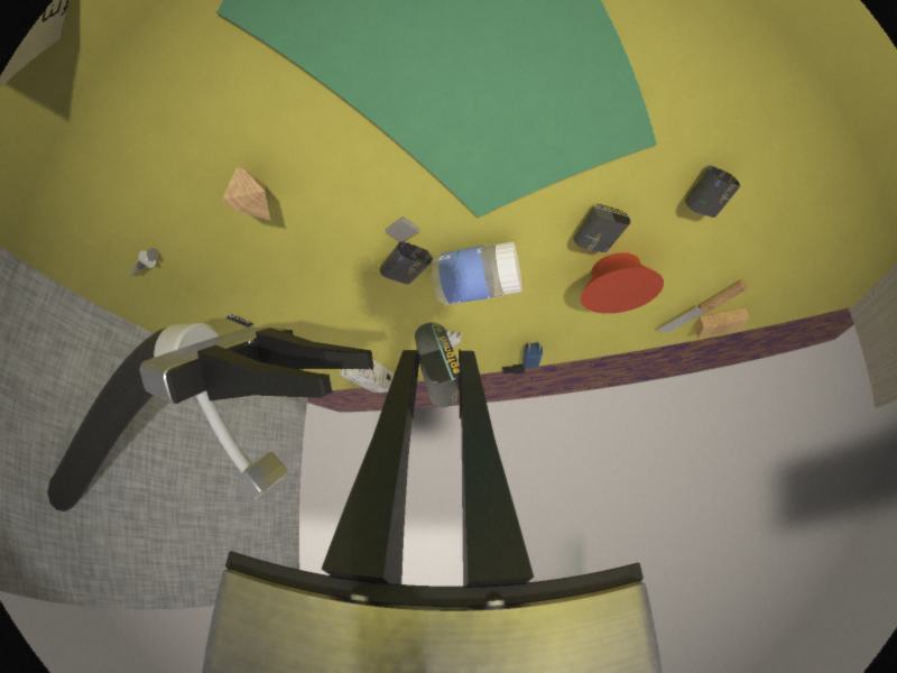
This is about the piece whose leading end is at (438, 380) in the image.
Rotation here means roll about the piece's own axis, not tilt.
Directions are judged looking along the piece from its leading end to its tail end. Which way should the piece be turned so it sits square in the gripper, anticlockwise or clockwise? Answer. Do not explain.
anticlockwise

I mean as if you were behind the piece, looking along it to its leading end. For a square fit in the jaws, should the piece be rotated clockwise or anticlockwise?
clockwise

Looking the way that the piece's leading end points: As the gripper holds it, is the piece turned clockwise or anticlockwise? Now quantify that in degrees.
20° anticlockwise
